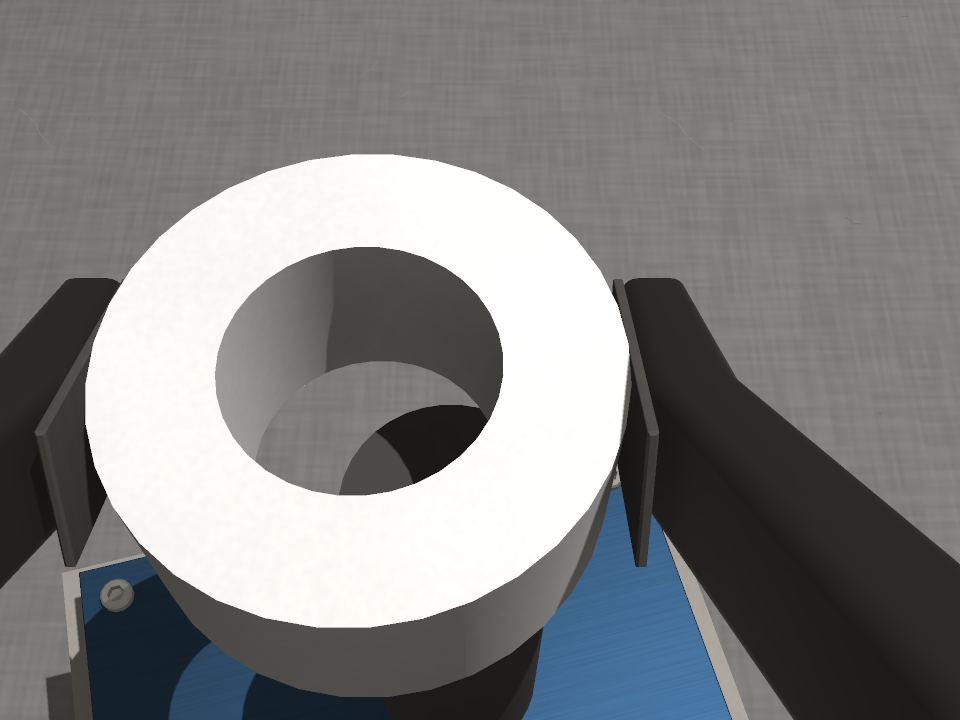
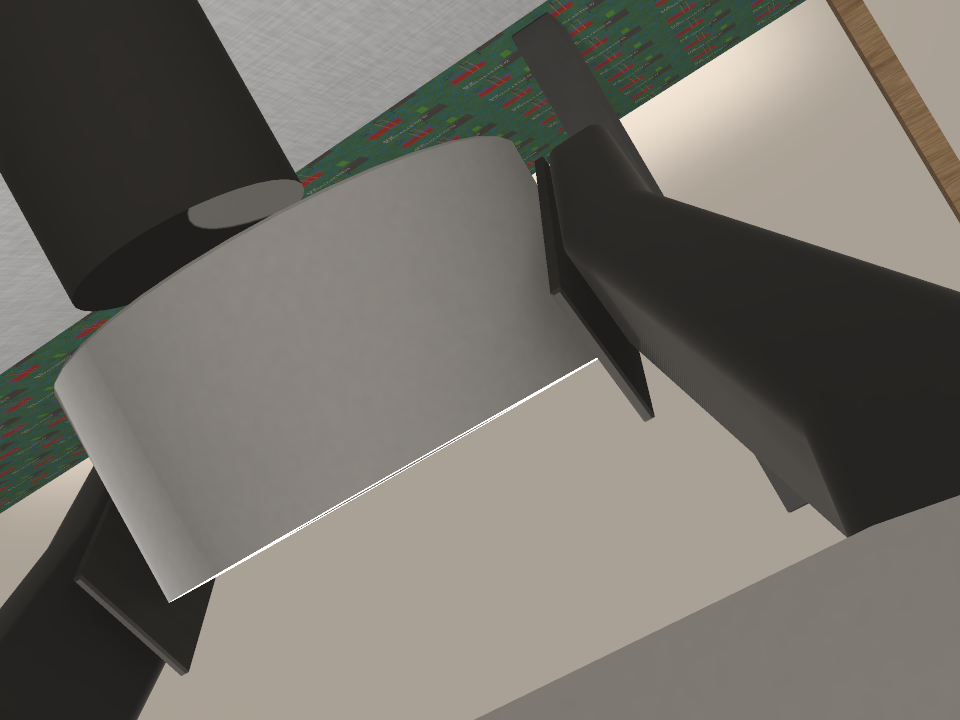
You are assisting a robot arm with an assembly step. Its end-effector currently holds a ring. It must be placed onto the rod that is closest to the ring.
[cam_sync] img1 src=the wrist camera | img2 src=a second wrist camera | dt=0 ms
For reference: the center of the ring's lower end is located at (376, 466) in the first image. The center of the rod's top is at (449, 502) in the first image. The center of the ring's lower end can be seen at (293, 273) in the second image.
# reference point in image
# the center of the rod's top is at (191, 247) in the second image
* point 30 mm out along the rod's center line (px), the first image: (442, 349)
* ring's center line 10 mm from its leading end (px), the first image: (368, 418)
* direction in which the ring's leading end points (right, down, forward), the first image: [0.00, 0.51, 0.86]
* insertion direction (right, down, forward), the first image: [0.00, 0.51, 0.86]
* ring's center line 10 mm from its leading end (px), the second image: (349, 372)
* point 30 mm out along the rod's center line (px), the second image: (357, 543)
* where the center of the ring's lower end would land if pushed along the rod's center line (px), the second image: (255, 206)
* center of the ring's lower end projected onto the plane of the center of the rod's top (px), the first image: (381, 495)
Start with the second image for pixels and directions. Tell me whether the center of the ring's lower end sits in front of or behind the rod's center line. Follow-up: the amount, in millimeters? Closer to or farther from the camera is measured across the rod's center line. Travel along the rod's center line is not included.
2.1 mm in front
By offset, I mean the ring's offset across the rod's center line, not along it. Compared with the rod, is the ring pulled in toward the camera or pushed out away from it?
Pulled in
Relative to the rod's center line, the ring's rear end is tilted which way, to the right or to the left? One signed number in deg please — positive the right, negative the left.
0.0
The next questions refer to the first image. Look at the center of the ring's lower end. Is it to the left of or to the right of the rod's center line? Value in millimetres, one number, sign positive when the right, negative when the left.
-6.8
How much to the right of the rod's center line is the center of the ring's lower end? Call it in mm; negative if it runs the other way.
-6.8
